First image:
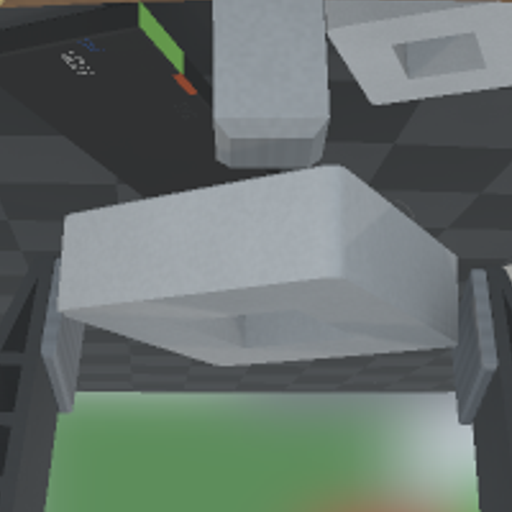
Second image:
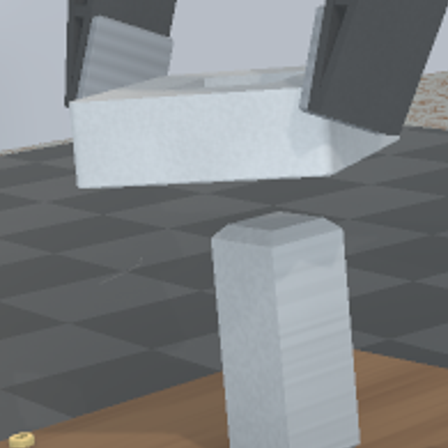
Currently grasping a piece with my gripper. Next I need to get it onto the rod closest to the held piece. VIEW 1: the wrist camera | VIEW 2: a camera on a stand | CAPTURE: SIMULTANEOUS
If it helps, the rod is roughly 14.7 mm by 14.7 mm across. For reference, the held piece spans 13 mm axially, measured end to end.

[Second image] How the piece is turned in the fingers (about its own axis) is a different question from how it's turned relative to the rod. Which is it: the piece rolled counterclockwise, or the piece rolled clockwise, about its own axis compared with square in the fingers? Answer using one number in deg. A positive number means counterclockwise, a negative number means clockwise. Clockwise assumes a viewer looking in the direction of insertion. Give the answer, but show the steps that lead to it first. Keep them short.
Across its leading end, its midline runs from [125, 169] to [369, 156]
Square in the fingers, that would run from [166, 159] to [332, 167]
So it's rolled about 31° counterclockwise
=> 31
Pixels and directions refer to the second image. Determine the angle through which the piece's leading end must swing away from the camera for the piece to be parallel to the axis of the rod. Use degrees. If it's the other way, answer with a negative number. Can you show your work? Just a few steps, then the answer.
If it were straight, the piece would be seen about 81° from end-on
It's seen about 83° from end-on
Its back end leans 83 - 81 = 2° away from the camera, so its leading end points towards the camera
=> 2
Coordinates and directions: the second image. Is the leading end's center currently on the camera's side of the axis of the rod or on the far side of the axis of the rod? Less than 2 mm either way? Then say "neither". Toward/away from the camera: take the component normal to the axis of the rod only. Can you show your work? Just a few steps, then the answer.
The second image: leading end at [245, 162], rod at [275, 220]
The first image: leading end at [270, 236], rod at [270, 153]
Let g be the gap along the axis, d the offset away from the second image's camera, and s the offset to the right in the second image
s ≈ -3.9 mm
In the second image it looks 9.4 mm out along the axis: 0.98 g + 0.19 d = 9.4
In the first image it looks -0.3 mm across the axis (right is positive): -0.75 d + 0.66 s = -0.3
Solving: g = 10.2 mm, d = -3.0 mm
=> camera's side
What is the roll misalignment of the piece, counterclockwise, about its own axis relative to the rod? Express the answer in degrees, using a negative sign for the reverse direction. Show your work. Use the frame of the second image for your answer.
Across its leading end, its midline runs from [125, 169] to [369, 156]
Matched to the rod, that would run from [166, 159] to [332, 167]
So it's rolled about 31° counterclockwise
=> 31
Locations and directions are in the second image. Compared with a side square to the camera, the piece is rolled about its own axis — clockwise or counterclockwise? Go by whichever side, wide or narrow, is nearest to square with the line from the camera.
clockwise
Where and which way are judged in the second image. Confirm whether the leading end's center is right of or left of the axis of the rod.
left
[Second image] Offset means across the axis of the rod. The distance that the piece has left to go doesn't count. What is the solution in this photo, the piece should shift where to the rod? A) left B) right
B
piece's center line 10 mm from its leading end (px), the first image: [268, 309]
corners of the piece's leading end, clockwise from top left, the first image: [58, 215], [339, 161], [460, 257], [222, 287]
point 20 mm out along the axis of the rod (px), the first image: [273, 300]
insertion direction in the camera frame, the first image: [0.00, -0.96, 0.26]
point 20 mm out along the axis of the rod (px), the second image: [264, 95]
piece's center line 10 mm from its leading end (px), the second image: [239, 98]
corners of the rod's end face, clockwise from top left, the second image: [227, 224], [278, 211], [323, 217], [272, 230]
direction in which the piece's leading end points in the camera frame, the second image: [0.09, 0.99, 0.09]
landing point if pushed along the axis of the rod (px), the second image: [251, 226]
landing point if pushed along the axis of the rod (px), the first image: [268, 166]
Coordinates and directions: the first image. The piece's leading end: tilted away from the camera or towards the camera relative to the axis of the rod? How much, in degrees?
1 deg away
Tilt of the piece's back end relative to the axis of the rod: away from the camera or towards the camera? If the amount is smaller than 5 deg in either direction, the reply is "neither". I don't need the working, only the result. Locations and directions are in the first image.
neither
